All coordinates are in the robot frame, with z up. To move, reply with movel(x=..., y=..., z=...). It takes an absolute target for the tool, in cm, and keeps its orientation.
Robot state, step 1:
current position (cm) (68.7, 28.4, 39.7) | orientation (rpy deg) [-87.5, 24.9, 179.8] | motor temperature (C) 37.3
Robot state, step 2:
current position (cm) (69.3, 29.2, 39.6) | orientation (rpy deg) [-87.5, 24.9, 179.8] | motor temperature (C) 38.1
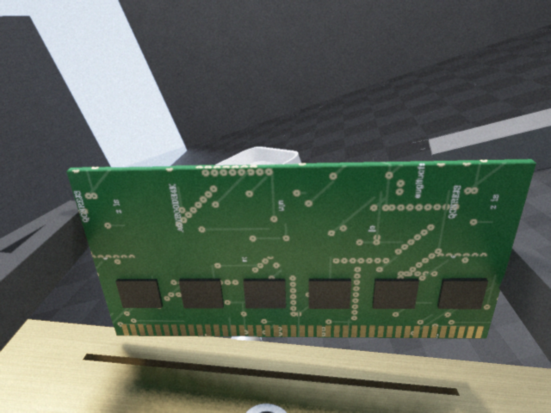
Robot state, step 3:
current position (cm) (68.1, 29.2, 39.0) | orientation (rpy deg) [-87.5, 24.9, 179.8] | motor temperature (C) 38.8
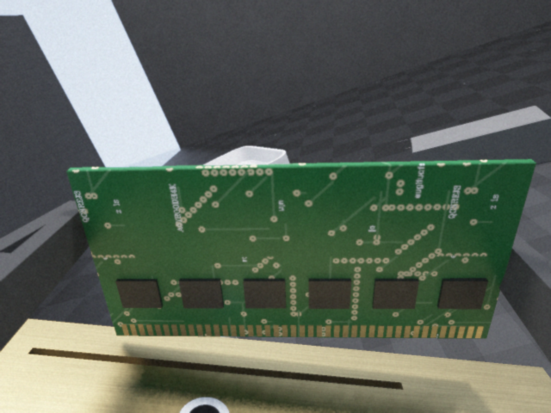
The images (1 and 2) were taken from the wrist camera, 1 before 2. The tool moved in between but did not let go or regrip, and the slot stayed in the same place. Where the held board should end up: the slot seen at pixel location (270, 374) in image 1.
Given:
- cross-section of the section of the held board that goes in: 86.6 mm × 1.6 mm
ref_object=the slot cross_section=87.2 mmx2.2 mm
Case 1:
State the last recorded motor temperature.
38.8 C

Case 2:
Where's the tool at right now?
(68.1, 29.2, 39.0)

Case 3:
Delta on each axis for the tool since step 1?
(-0.6, 0.8, -0.7)
